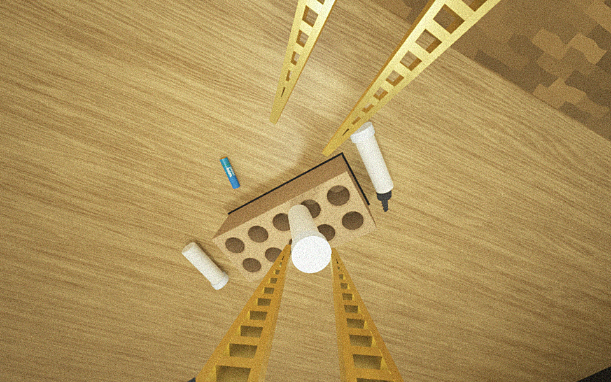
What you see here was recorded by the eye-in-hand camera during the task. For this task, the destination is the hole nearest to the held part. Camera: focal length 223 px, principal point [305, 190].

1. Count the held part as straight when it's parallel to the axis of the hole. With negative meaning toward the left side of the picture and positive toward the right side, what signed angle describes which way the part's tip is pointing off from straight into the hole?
-10°

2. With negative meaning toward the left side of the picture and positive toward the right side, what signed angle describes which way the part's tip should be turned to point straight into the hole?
+10°

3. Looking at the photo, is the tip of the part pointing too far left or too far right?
It's pointing too far left.

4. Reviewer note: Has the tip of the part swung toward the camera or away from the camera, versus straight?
The tip has swung 13° away from the camera.

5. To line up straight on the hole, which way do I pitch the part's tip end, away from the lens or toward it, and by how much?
Toward the lens, 13°

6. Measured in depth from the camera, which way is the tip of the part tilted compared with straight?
Away from the camera

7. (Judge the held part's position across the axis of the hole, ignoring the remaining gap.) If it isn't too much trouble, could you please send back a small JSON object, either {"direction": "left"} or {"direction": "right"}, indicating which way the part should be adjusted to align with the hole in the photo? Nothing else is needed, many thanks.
{"direction": "right"}

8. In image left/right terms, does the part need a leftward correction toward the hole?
No

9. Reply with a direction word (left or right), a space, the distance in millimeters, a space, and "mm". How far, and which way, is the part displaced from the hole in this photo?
left 11 mm
